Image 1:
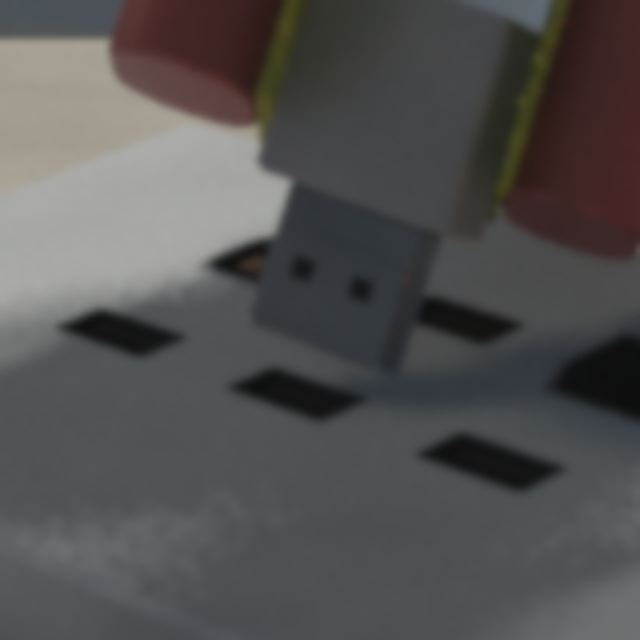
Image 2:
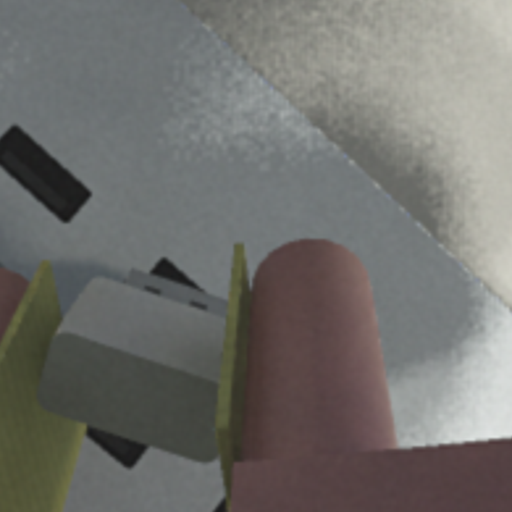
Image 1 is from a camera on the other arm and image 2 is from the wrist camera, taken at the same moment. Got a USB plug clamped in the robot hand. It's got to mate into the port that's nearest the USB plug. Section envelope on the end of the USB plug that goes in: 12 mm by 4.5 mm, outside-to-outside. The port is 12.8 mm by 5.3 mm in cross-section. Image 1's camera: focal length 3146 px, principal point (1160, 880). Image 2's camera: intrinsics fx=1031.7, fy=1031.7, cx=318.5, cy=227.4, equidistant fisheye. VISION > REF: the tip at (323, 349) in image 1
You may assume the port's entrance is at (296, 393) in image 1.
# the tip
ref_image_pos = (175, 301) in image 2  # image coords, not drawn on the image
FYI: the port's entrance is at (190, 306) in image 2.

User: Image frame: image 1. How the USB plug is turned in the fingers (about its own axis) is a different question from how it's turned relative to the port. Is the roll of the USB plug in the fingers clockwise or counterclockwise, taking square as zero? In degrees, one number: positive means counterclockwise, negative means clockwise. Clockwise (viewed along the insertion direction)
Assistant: -24
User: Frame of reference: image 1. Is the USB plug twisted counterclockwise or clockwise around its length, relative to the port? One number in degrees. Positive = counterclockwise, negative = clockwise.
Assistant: 23
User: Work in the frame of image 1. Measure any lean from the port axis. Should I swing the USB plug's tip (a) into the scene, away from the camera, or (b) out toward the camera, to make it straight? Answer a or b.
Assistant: a
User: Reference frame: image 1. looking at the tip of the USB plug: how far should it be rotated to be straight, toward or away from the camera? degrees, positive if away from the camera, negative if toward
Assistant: +18°
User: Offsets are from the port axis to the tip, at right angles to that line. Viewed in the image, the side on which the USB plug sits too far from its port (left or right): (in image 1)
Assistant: Right
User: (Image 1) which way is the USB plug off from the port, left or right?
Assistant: right
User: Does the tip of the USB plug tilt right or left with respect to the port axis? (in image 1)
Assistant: Left
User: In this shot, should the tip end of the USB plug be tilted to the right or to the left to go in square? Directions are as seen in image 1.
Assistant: It should be tilted to the right.
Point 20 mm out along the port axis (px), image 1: (244, 161)
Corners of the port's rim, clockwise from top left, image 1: (222, 388), (272, 365), (371, 399), (321, 423)
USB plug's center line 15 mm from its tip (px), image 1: (377, 172)
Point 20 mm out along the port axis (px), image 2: (250, 282)
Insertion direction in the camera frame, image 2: [-0.42, 0.19, 0.89]
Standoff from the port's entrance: 4 mm
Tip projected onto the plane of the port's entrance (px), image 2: (166, 305)
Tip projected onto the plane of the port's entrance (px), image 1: (332, 391)
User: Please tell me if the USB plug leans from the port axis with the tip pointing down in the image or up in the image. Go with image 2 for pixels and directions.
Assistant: Up
